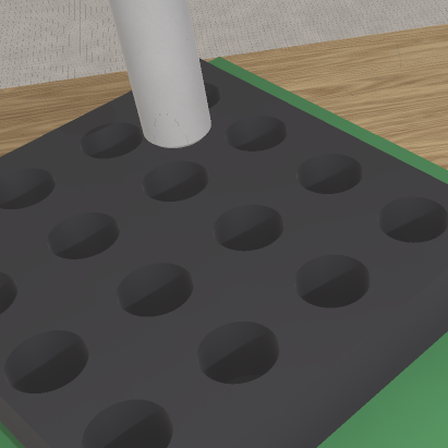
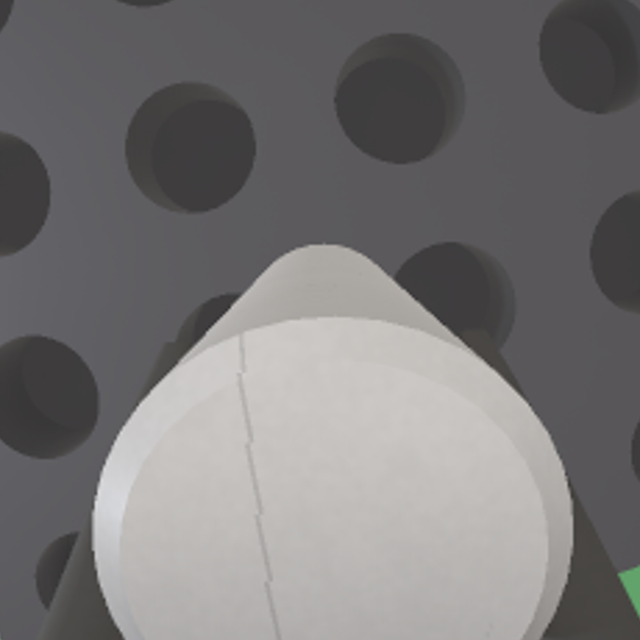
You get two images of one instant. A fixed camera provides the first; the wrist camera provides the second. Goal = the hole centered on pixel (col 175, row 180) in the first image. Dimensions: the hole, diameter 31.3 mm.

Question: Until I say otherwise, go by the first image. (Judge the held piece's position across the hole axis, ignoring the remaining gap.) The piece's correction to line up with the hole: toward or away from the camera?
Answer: Away
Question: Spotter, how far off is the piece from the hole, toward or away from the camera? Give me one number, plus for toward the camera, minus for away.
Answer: +30 mm
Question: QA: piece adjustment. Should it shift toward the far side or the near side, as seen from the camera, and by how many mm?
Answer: Far side, 30 mm
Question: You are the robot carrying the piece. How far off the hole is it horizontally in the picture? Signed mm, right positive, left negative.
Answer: +6 mm
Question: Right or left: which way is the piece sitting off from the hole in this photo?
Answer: right
